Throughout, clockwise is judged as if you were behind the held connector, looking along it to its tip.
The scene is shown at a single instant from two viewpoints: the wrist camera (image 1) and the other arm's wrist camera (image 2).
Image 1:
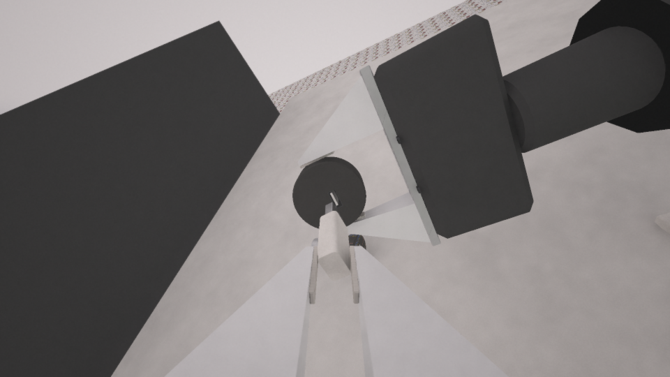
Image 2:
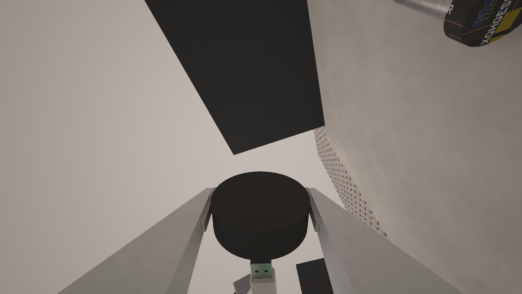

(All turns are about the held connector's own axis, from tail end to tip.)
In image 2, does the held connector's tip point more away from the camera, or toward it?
toward
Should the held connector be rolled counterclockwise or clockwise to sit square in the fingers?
clockwise
